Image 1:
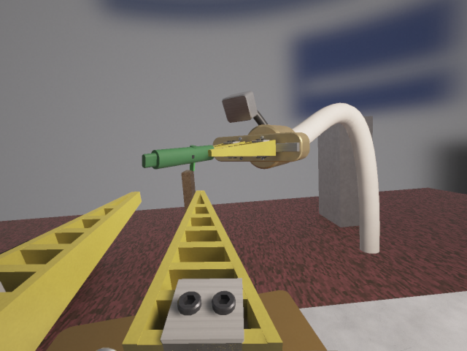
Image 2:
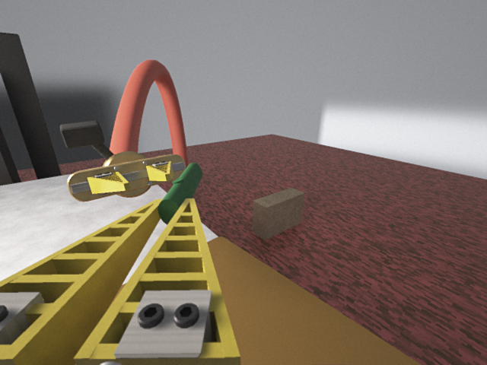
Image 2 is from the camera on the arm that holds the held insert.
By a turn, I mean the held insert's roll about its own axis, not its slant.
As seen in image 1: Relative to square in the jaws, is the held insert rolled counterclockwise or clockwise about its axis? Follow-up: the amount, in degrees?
clockwise, 12.9°
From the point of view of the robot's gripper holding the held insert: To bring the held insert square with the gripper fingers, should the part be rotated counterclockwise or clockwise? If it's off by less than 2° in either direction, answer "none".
clockwise
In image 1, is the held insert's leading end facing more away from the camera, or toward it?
toward
